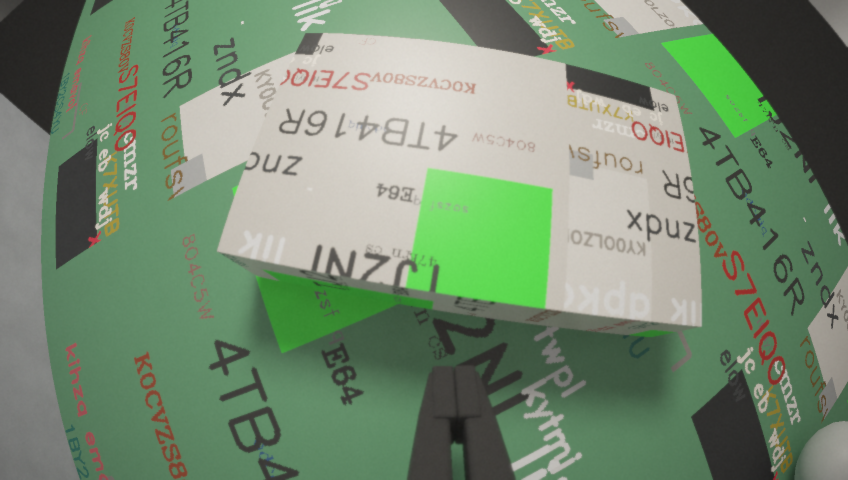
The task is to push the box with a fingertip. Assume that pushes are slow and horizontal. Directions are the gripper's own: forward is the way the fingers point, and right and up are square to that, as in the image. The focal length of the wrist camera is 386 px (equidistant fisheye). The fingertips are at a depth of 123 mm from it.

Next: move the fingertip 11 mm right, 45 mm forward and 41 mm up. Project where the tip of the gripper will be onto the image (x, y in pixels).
(478, 212)

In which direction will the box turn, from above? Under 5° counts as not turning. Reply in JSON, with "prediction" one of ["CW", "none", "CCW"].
{"prediction": "none"}
